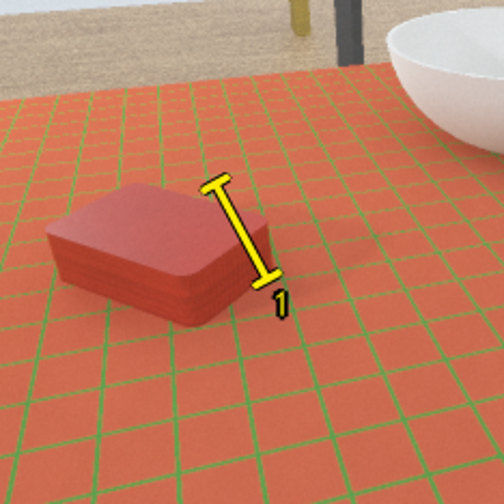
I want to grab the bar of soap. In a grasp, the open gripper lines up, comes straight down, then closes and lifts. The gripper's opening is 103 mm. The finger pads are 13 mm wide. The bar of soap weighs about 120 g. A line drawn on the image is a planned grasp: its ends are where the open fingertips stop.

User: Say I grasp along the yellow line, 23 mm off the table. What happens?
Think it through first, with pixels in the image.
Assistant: Open fingertips: (215, 183) and (267, 279)
Way in: clear.
The fingers overlap it by 4 mm from their tips.
They meet a corner or a slope.
That's too steep for friction to hold.
Answer: It slips out as the fingers close.
